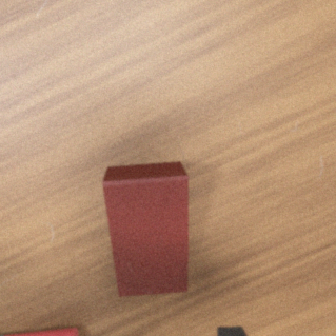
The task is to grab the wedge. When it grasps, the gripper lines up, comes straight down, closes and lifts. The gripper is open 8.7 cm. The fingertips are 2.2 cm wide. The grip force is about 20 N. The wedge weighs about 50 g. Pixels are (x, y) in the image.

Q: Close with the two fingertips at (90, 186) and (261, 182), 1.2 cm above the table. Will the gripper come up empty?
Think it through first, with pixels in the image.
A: Way in: clear.
The fingers overlap it by 2.3 cm from their tips.
Width at the pads: 3.9 cm
Once gripped, the pads press on it head-on.
Weight: about 50 g
Center of mass: (148, 218), 2.1 cm horizontally from the middle of where it's gripped
The pads can hold that.
Answer: No
